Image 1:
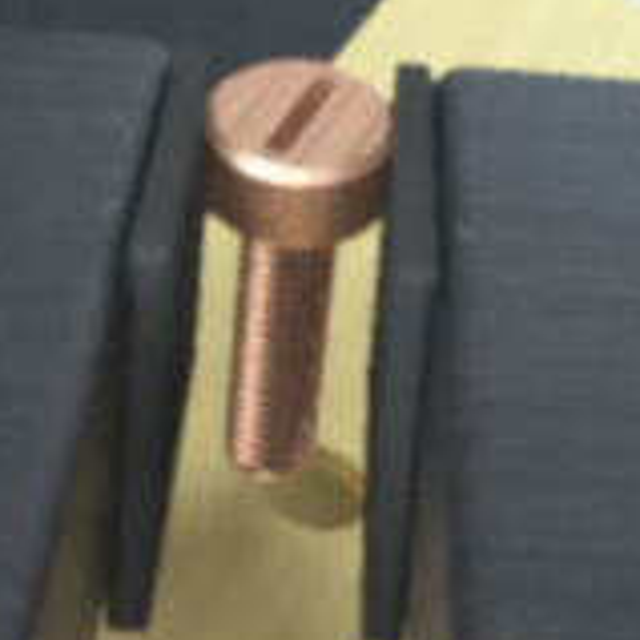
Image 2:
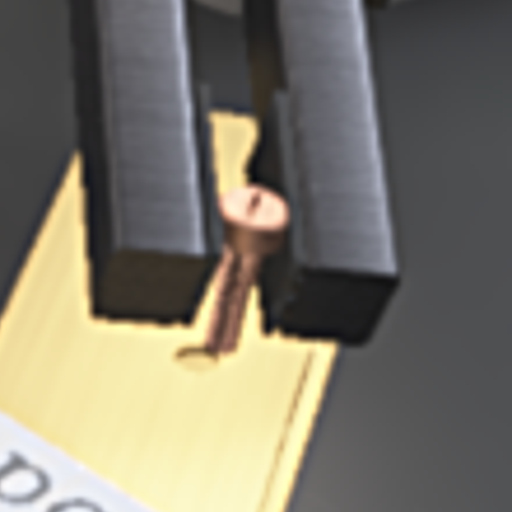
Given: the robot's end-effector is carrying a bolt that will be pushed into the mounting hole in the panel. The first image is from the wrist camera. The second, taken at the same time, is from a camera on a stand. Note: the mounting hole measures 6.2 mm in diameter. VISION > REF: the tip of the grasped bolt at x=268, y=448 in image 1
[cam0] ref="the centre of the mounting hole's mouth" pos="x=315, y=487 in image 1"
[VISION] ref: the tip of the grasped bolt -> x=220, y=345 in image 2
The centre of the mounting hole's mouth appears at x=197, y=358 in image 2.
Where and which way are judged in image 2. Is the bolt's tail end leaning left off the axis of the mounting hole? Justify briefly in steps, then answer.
Lower end at x=220, y=345
20 mm back along its center line: x=248, y=226
If it were straight, that would be at x=224, y=225
The difference has a component of 23.8 px right
At about 7.56 px/mm, that's 23.8 / 7.56 = 3.1 mm
Its tail end leans asin(3.1 / 20) = 9° that way, so its lower end points left
Answer: No
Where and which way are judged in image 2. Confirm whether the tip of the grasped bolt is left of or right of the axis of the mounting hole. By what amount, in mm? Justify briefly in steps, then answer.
Lower end at x=220, y=345, mounting hole at x=197, y=358
Gap along the axis ≈ 2.1 mm
Pushed straight in, it lands at x=220, y=358
Its miss has a component of 22.9 px right
Scale that way ≈ 7.38 px/mm
Offset = 22.9 / 7.38 = 3.1 mm
Answer: 3.1 mm right
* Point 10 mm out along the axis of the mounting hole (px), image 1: x=361, y=359
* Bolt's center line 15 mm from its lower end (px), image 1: x=289, y=241
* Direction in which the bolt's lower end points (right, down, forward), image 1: [-0.14, 0.79, 0.60]
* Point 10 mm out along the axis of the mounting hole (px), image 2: x=199, y=299
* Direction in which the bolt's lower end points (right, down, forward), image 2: [-0.10, 0.87, 0.49]
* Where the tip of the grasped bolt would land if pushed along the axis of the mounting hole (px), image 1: x=260, y=474
